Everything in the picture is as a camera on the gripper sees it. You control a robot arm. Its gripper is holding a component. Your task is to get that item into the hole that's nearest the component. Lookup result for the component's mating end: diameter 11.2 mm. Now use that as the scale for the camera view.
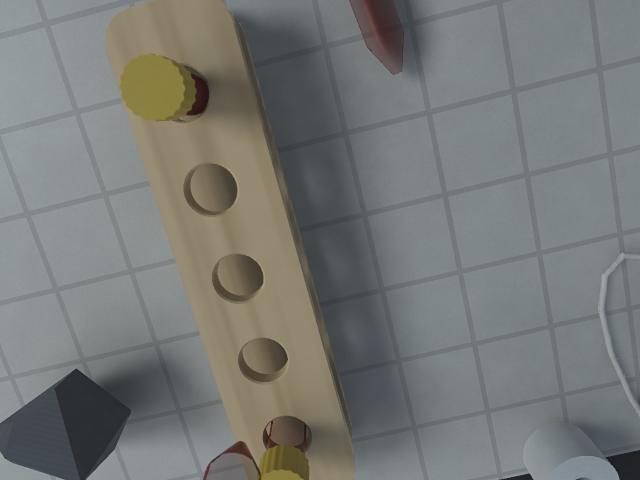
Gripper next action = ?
It's lined up and straight, so slide it straight in.
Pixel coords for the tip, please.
(240, 446)
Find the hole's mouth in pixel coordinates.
(263, 361)
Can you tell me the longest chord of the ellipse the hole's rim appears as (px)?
48 px
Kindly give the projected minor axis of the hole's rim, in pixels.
44 px
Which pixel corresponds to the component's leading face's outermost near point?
(241, 441)
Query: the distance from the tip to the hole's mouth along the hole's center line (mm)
40 mm
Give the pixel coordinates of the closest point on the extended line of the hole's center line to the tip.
(243, 445)
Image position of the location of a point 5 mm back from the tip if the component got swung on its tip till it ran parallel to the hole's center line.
(236, 461)
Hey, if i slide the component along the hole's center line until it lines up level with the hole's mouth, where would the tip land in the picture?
(261, 362)
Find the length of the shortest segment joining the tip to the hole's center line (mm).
1 mm
